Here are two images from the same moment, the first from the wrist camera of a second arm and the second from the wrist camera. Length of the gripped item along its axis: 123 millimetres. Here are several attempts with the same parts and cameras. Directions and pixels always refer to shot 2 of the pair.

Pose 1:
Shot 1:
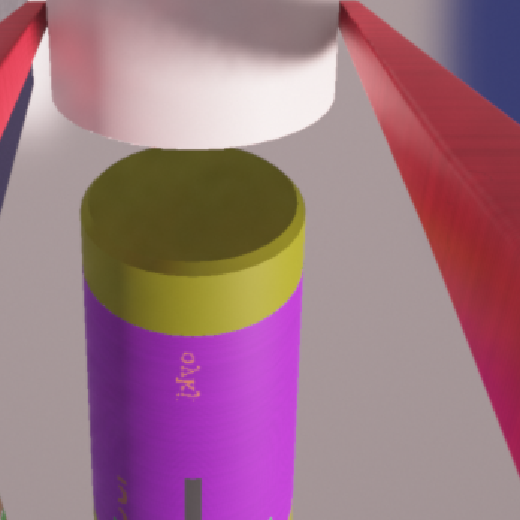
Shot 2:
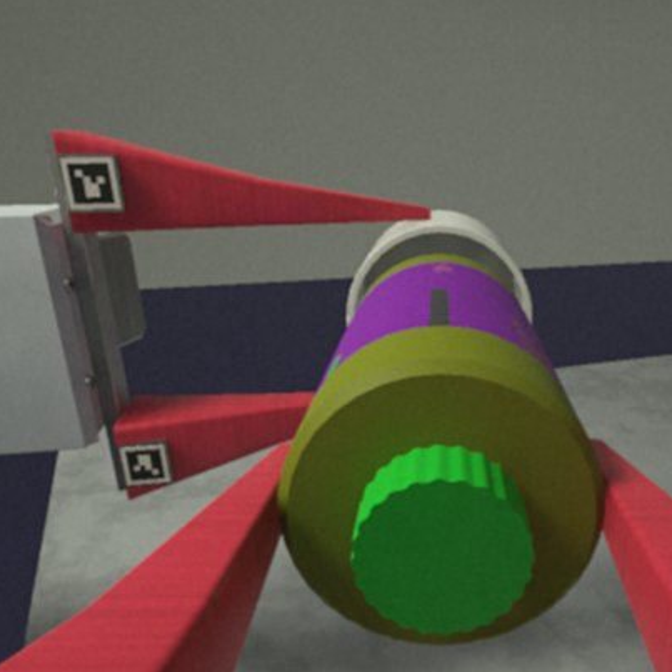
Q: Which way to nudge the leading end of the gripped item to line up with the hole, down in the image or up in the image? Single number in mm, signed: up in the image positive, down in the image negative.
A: 0.0
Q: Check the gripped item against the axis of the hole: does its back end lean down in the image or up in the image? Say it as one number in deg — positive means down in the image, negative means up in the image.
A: 0
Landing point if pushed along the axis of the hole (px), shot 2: (439, 320)

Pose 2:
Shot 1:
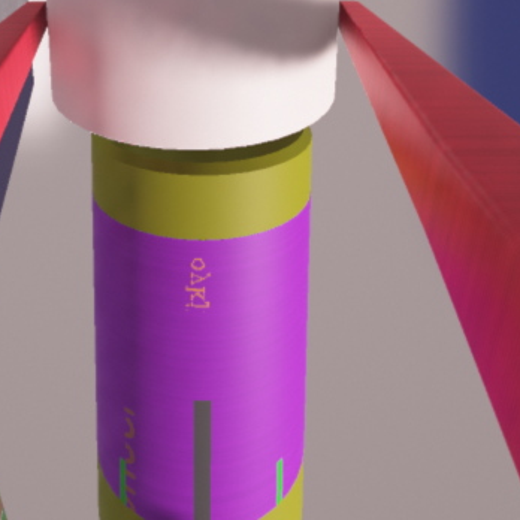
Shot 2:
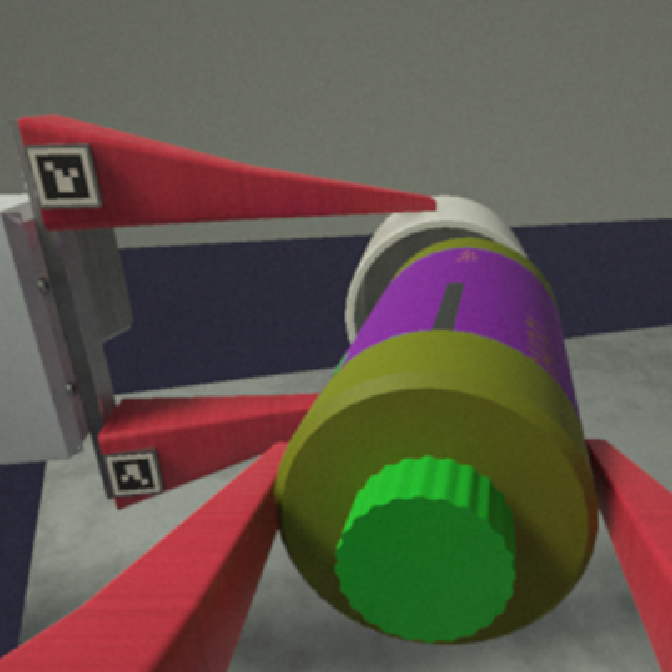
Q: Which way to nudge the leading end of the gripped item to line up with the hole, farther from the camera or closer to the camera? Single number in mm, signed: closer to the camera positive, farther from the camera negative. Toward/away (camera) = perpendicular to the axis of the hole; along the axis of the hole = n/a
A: -1.6
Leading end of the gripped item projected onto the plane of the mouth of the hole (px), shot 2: (467, 314)

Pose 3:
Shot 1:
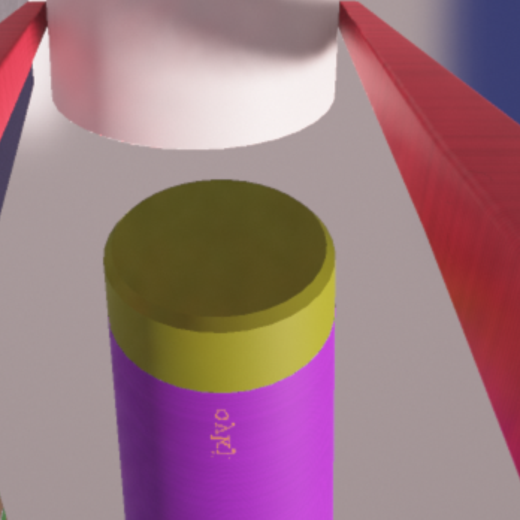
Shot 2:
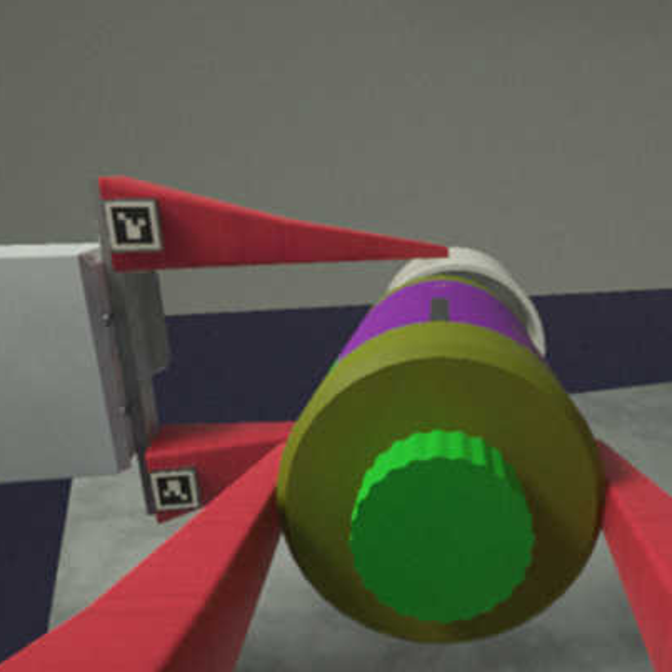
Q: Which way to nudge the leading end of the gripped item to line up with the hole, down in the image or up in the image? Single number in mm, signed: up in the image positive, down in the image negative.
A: -6.1
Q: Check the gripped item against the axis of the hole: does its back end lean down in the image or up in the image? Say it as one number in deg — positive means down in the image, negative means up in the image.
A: -2
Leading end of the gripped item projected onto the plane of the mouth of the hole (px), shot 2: (440, 336)

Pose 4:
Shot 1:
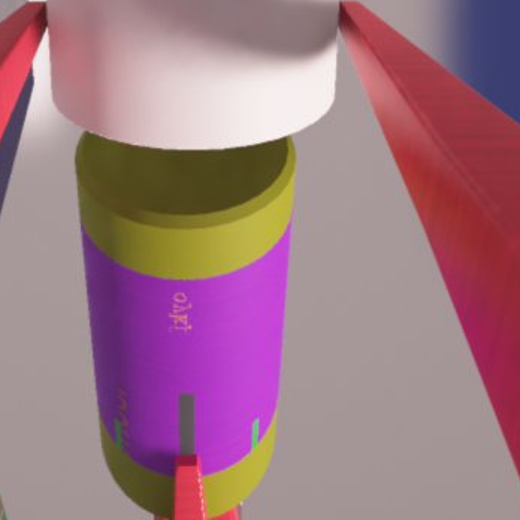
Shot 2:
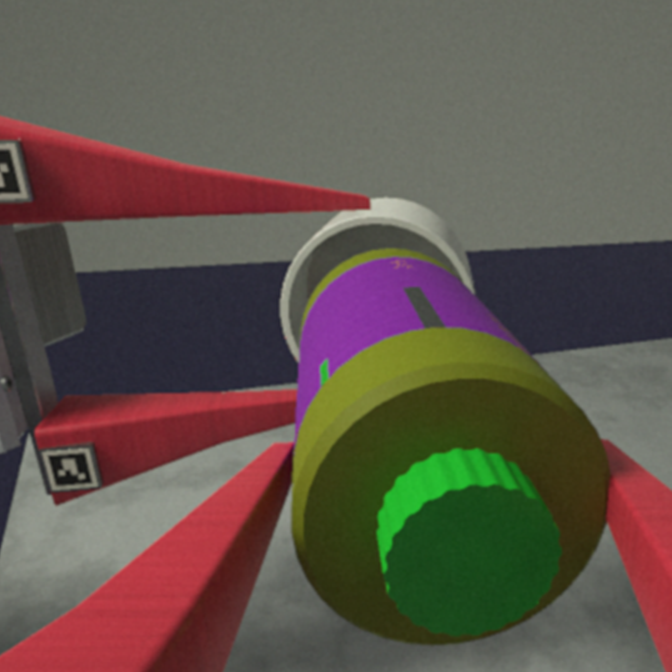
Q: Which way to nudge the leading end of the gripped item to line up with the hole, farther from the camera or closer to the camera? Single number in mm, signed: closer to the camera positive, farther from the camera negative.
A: 0.4
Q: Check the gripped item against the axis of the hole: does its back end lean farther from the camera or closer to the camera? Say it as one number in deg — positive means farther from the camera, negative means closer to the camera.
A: -3
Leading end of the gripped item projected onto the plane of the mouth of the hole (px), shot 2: (394, 322)

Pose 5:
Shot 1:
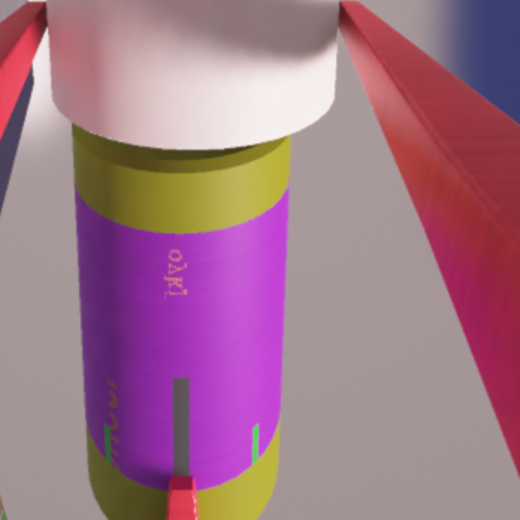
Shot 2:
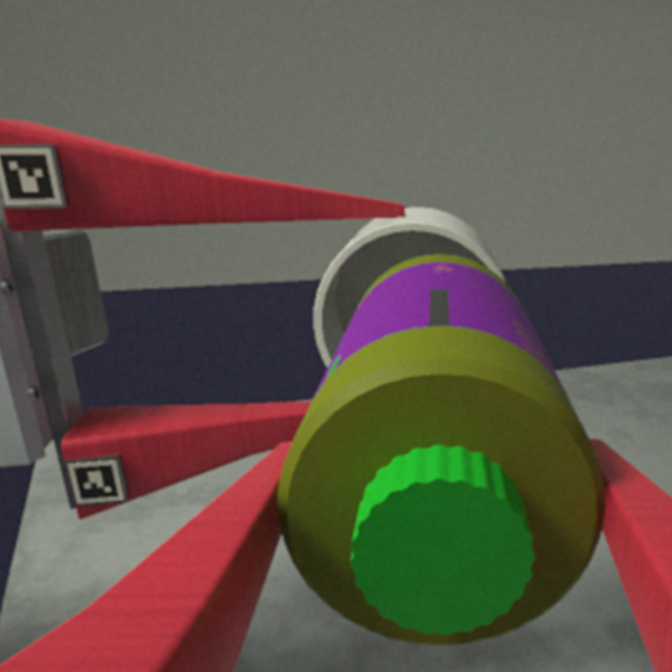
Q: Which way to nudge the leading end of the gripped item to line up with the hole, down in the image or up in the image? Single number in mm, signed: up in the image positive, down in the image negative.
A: 2.8
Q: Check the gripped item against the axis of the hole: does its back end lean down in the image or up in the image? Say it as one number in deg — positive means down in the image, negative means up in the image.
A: 0
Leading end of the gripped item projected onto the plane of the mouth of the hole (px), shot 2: (439, 333)
